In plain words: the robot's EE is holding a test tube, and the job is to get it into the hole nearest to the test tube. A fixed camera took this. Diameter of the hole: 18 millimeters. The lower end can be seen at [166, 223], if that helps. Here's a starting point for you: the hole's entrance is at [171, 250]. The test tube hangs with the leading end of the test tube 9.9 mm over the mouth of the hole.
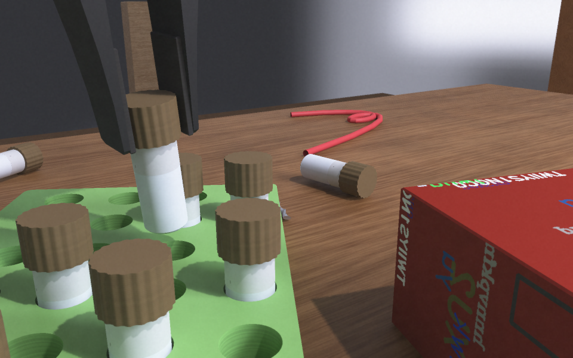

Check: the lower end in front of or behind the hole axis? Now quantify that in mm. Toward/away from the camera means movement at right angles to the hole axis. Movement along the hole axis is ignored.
4 mm behind
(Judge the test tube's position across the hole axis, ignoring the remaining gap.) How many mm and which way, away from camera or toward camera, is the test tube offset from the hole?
4 mm away from the camera.
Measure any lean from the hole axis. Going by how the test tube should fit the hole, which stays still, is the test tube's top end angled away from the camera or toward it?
The top end is angled 7 degrees toward the camera.
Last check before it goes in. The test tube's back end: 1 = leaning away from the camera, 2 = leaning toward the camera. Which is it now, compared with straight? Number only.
2
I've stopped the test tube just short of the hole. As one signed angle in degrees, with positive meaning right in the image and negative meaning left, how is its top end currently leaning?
-4°
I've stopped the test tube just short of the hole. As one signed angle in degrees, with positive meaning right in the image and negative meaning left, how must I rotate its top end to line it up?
4°
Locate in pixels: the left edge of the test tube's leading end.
[146, 226]
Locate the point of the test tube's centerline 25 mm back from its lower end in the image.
[156, 165]
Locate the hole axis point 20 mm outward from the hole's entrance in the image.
[167, 202]
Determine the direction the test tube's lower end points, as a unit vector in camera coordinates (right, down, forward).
[0.04, 0.90, 0.44]
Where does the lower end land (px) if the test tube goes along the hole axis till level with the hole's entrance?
[168, 246]
